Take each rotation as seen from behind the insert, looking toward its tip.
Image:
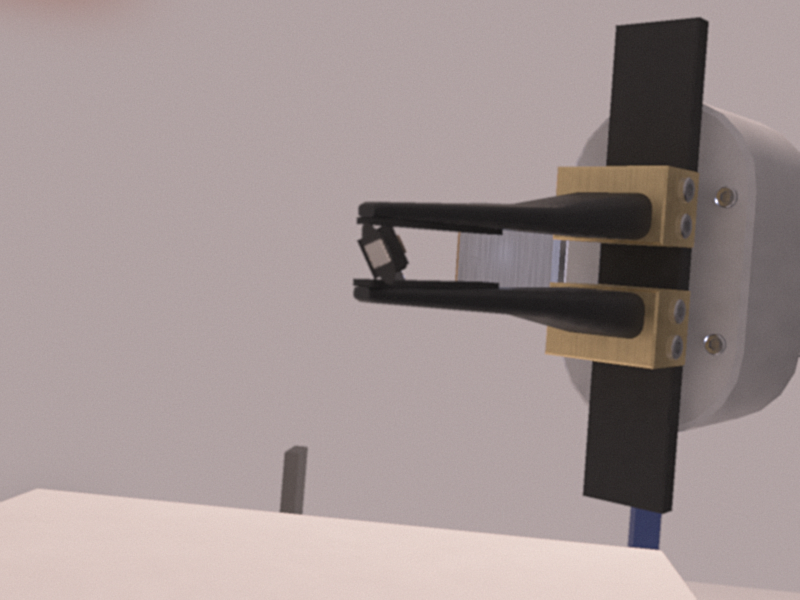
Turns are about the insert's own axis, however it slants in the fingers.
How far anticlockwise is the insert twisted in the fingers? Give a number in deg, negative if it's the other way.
-27.6
